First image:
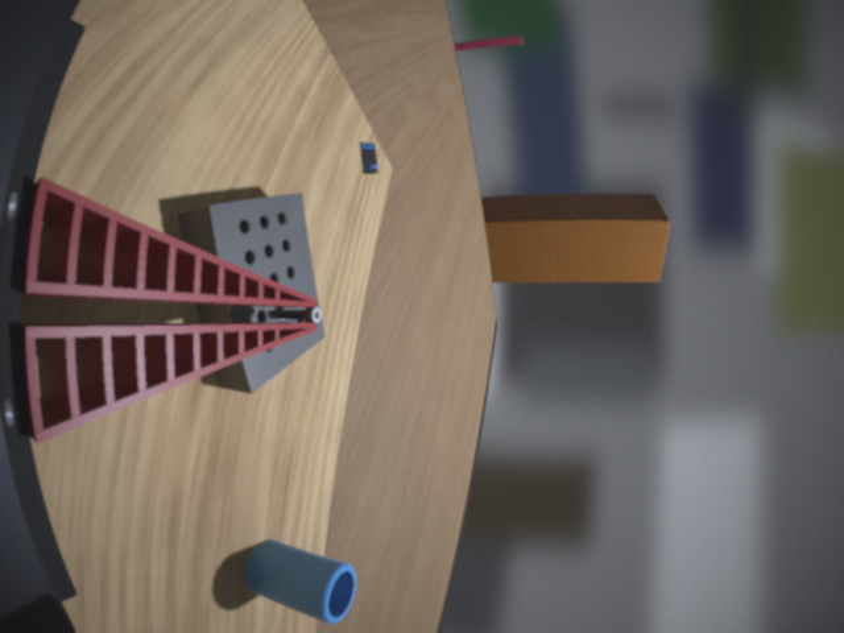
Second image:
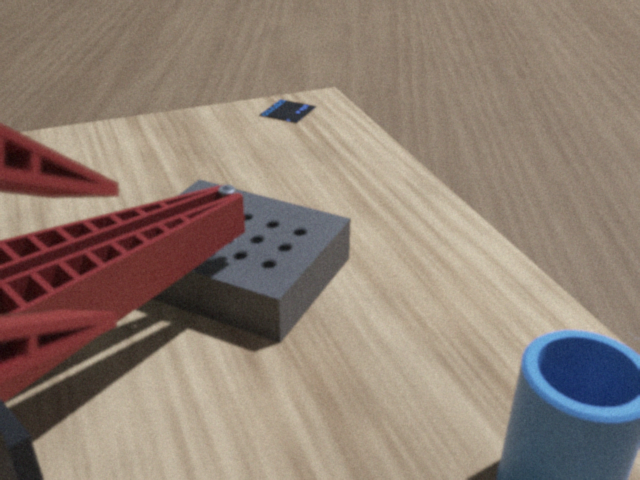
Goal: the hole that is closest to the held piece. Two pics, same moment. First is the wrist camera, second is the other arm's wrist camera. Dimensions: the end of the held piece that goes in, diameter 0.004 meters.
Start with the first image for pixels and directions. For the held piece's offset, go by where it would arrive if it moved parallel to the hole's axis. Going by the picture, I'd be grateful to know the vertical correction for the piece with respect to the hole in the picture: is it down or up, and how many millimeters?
Down, 1 mm
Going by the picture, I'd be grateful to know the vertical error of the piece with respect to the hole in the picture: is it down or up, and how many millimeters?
Up, 1 mm
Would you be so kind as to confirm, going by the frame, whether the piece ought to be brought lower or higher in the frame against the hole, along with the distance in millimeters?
Lower, 1 mm
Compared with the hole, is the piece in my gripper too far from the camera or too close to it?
It's too close to the camera.
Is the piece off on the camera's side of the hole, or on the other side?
the camera's side
